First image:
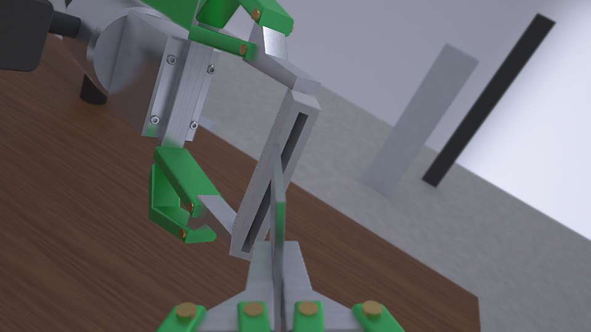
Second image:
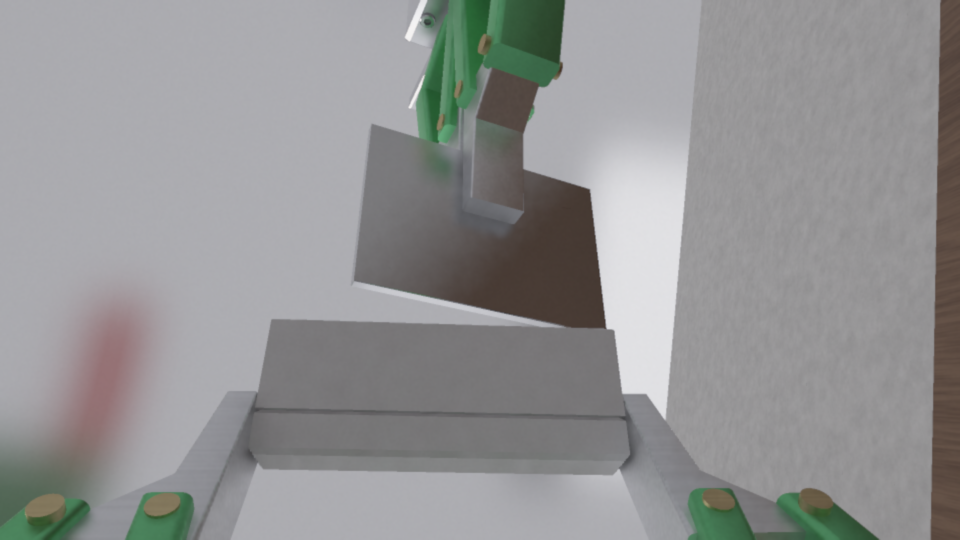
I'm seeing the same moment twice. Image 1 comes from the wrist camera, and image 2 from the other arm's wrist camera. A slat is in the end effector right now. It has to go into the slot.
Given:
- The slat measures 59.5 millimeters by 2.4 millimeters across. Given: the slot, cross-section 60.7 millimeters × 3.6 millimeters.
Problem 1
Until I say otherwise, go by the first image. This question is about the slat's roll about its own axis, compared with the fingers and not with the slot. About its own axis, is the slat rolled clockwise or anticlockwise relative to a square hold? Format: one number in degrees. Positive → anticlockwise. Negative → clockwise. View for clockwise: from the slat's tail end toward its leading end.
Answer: 0
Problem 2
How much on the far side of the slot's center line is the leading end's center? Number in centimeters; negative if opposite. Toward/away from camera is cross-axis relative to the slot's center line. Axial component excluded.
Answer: 0.97
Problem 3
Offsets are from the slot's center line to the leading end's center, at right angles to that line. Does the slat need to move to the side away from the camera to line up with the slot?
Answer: No
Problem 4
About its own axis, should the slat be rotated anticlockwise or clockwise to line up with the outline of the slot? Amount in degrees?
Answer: 20° clockwise
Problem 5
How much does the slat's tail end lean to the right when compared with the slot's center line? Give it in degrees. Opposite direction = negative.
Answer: 0
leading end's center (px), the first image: (273, 220)
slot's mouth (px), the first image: (272, 187)
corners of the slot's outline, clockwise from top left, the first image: (299, 111), (308, 115), (249, 253), (240, 250)
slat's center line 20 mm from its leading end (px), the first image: (274, 250)
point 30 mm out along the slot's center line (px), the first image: (274, 228)
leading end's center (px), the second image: (487, 312)
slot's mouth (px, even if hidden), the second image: (444, 335)
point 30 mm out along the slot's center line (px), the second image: (447, 218)
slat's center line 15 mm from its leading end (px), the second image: (486, 255)
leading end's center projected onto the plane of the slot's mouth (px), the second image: (487, 344)
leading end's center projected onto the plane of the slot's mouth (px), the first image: (272, 210)
